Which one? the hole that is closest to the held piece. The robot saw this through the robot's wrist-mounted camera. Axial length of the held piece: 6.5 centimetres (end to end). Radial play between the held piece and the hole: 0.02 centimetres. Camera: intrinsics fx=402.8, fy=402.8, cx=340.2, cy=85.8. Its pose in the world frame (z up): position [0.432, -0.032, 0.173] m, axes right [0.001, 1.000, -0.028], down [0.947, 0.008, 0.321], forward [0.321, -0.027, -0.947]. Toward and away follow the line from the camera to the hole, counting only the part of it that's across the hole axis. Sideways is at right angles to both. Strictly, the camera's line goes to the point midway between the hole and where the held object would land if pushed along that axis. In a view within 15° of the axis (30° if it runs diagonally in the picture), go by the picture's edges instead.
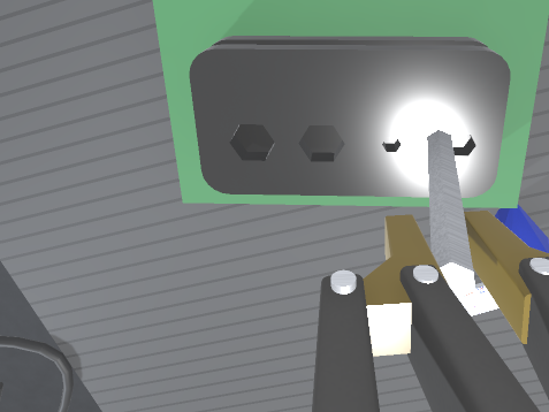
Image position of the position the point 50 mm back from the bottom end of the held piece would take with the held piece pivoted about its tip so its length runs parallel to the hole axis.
(482, 237)
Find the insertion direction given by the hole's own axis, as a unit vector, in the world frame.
[0.00, 0.00, -1.00]
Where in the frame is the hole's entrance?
(462, 145)
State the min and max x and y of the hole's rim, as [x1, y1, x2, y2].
[449, 134, 475, 156]
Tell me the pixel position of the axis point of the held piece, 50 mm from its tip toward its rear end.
(448, 234)
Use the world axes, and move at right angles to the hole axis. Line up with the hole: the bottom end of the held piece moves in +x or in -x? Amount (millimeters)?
+x, 2 mm
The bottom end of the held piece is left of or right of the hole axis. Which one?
left
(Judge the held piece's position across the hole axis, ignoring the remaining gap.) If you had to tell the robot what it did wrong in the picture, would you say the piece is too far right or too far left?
I'd say it's too far left.
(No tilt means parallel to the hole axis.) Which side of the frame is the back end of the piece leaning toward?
Left
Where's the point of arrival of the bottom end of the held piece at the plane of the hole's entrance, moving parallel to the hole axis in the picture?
(438, 140)
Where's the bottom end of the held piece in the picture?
(439, 141)
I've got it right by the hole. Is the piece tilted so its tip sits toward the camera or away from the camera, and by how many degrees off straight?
Tip away from the camera, 5°
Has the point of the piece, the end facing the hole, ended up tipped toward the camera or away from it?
Away from it
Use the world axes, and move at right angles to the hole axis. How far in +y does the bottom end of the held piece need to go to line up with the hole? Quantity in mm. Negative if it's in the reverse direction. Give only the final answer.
9
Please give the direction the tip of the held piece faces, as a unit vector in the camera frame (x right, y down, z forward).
[0.19, -0.31, 0.93]
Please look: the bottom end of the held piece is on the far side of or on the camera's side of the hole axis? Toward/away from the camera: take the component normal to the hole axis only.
camera's side
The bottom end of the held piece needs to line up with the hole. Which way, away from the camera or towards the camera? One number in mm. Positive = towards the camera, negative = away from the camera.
-6
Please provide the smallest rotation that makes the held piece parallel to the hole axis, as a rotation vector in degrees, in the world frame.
[-9, 0, 0]
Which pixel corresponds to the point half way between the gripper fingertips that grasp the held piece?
(437, 231)
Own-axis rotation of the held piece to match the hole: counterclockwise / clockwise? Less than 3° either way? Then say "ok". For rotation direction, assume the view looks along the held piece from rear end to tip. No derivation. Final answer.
counterclockwise
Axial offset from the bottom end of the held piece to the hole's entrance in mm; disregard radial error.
1 mm
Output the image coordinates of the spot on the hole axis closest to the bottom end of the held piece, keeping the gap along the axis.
(463, 147)
